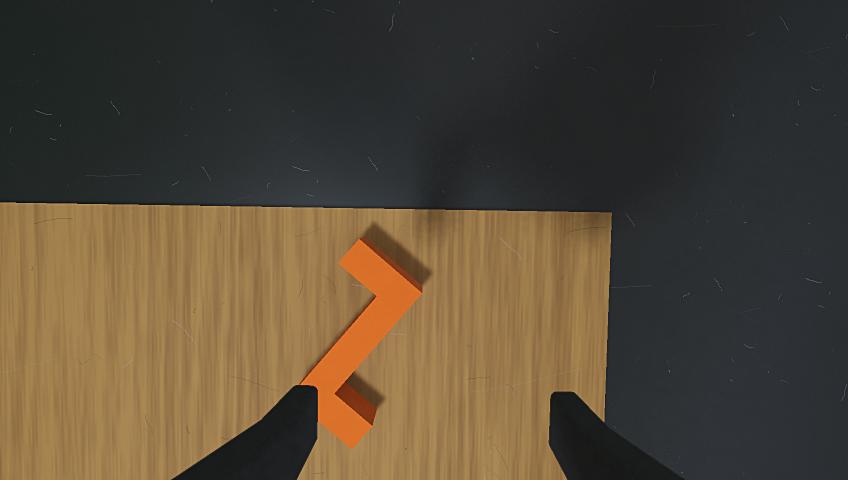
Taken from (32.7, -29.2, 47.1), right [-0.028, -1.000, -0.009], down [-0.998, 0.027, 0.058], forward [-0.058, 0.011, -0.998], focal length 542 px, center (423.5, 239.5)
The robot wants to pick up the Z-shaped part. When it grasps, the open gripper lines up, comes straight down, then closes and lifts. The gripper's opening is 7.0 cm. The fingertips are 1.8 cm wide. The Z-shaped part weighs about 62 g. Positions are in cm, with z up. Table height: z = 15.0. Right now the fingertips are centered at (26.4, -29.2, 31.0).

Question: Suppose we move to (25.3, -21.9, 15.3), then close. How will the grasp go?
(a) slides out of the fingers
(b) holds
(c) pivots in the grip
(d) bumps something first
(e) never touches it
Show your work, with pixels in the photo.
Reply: Open fingertips: (250, 335) and (368, 338)
Their height above the table: 0.3 cm
Way in: a finger hits the Z-shaped part at (378, 334).
Answer: d
